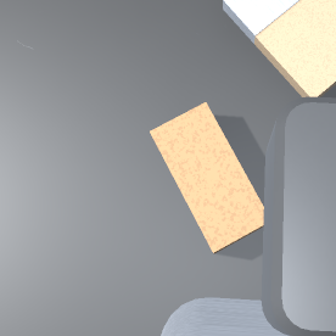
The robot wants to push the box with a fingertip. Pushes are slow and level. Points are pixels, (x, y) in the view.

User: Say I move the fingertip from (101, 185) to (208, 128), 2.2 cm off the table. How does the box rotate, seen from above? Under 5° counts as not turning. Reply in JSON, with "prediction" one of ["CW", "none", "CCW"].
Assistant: {"prediction": "CW"}

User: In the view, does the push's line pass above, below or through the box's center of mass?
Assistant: Above it

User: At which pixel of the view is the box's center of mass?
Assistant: (210, 179)
